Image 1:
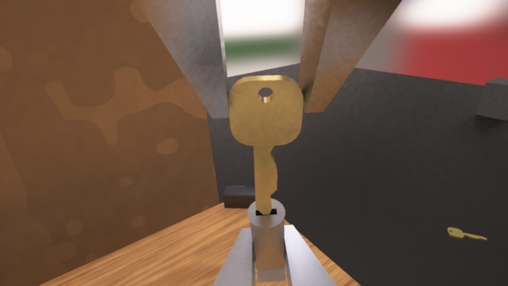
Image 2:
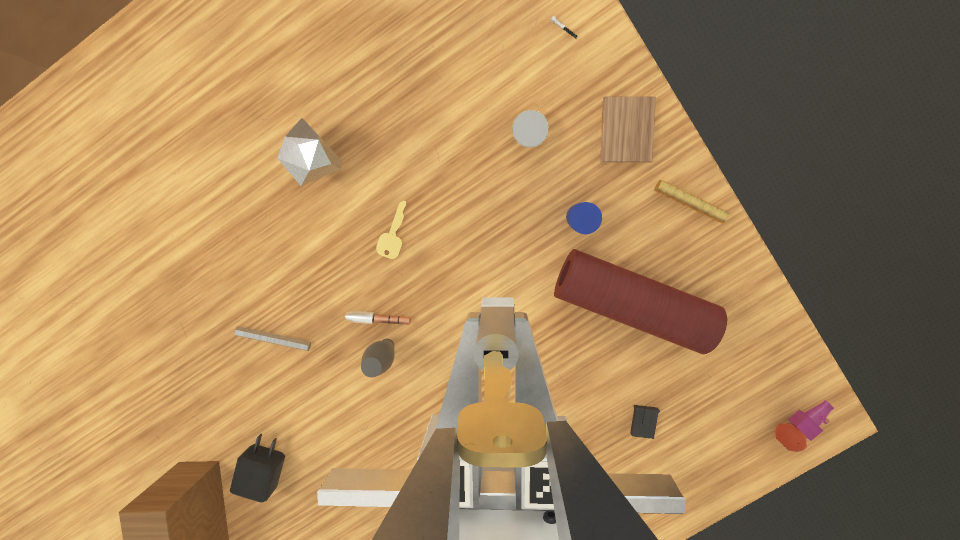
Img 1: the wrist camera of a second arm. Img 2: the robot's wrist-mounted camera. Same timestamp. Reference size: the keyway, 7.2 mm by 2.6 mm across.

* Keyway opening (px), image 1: [266, 212]
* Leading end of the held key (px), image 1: [266, 211]
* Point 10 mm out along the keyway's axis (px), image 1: [264, 191]
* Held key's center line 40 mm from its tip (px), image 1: [265, 103]
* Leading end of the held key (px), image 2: [495, 354]
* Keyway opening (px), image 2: [496, 354]
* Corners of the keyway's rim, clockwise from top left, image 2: [483, 350], [508, 350], [508, 358], [483, 358]
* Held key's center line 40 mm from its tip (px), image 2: [501, 439]
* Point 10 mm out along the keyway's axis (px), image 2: [495, 371]
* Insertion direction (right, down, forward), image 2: [0.05, -0.29, 0.96]
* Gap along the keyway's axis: 0.2 mm
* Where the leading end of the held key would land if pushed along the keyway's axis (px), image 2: [495, 354]
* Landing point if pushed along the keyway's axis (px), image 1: [266, 212]

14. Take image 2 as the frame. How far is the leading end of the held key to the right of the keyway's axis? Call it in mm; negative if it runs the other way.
0.0

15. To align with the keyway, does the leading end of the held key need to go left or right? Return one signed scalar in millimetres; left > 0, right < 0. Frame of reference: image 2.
0.0

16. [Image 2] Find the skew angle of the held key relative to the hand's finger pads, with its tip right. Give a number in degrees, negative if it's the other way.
0

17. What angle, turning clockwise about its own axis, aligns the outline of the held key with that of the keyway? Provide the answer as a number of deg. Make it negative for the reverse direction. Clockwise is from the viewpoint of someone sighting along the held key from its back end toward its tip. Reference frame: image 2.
-1
